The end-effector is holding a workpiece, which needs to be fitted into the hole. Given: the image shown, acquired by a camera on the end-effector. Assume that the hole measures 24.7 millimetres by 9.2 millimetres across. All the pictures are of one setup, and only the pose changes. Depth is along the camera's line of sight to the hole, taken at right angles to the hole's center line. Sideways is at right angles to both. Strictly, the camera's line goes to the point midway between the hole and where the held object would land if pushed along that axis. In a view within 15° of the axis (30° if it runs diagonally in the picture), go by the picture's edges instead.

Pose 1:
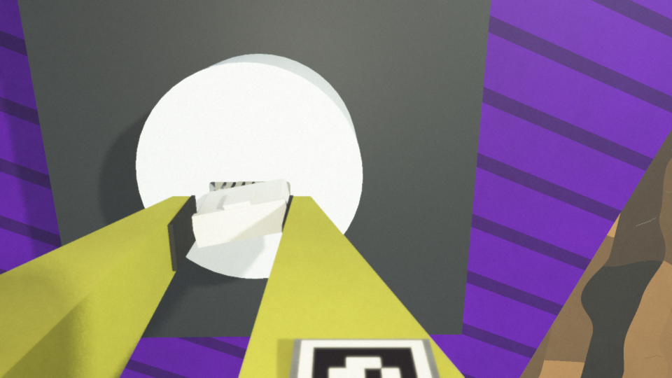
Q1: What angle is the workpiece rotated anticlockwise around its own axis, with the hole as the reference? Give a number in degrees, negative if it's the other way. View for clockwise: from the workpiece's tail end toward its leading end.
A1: +10
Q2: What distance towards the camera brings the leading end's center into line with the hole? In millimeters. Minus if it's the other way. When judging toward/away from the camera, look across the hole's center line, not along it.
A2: 0.0
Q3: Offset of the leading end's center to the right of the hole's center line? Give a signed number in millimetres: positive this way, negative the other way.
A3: +0.1
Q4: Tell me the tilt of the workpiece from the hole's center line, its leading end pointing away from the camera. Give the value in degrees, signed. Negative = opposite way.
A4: +1
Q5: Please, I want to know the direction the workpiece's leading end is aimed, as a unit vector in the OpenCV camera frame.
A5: [-0.05, -0.32, 0.95]

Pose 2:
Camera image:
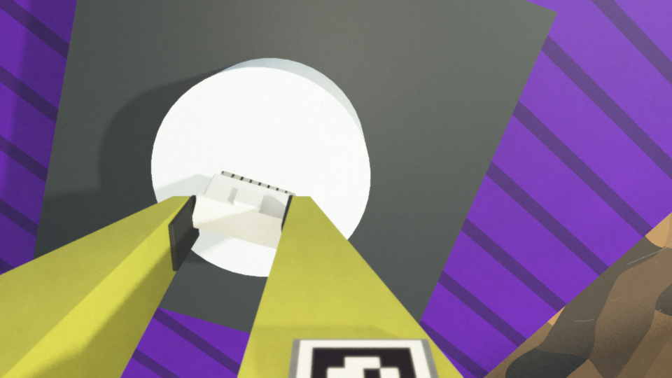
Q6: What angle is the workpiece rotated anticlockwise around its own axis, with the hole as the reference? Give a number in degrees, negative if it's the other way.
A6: 0
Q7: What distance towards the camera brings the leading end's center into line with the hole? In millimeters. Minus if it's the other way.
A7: -1.4
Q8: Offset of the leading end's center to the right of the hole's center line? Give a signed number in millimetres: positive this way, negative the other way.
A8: -1.4
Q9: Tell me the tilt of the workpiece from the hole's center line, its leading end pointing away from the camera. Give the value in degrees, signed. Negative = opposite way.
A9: 0
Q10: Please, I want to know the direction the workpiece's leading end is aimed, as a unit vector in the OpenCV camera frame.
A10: [-0.05, -0.34, 0.94]

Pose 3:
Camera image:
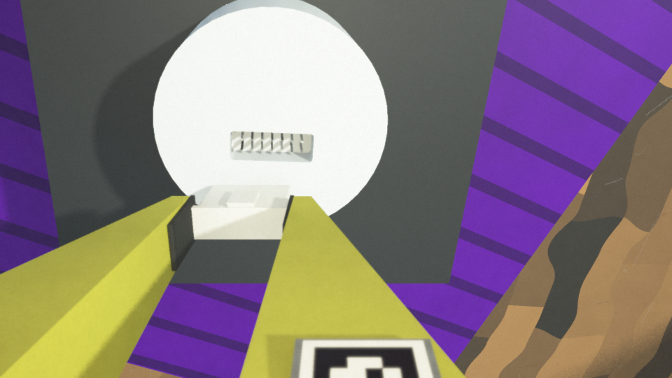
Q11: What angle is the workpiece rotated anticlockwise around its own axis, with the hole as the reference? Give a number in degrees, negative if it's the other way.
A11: +4
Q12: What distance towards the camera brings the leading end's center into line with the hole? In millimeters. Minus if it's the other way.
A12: +15.1
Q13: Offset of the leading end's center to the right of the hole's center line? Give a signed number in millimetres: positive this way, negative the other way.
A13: -5.4
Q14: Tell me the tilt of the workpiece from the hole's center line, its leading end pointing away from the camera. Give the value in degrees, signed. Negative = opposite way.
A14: +6
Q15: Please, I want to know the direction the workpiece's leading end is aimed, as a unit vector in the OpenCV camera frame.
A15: [0.00, -0.32, 0.95]

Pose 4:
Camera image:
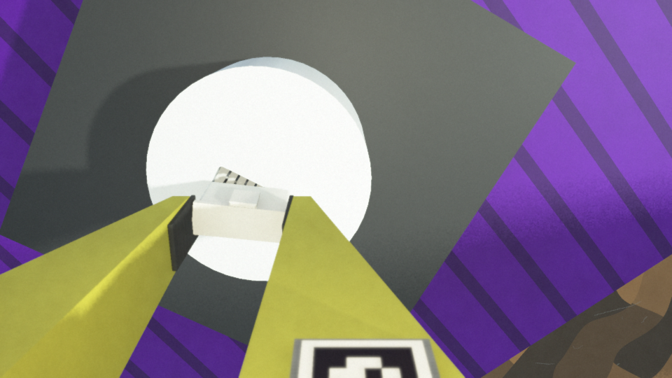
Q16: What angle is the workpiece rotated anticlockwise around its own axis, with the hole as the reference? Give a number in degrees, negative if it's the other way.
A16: +21
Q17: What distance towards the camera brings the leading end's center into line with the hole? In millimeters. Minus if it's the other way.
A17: 0.0
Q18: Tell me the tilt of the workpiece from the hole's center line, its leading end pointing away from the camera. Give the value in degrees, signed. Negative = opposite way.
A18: +2
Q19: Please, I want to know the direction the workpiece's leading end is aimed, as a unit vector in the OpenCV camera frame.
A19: [-0.06, -0.30, 0.95]

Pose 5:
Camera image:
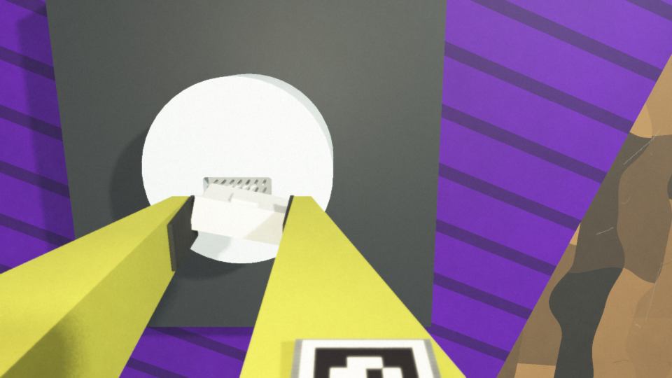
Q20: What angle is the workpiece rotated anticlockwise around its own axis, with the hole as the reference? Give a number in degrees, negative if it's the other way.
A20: -13
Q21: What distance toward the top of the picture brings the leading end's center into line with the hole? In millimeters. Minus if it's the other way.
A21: -2.9
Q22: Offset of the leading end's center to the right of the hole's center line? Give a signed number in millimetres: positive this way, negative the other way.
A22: +8.6
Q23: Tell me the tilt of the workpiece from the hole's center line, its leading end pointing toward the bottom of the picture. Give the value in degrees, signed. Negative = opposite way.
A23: +2
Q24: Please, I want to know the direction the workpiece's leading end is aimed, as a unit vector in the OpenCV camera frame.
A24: [-0.08, -0.20, 0.98]

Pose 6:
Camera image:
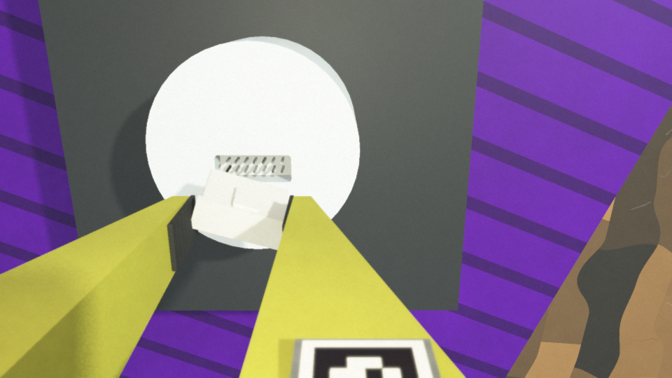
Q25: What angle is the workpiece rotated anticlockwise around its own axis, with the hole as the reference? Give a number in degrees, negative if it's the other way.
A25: -19
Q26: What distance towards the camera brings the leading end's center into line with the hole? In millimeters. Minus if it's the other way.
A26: +2.7
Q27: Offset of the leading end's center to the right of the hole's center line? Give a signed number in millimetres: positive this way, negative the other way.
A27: +1.5
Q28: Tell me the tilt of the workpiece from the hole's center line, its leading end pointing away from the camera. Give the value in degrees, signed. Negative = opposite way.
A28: -5
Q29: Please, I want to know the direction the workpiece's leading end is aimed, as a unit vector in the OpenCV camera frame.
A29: [-0.07, -0.44, 0.89]
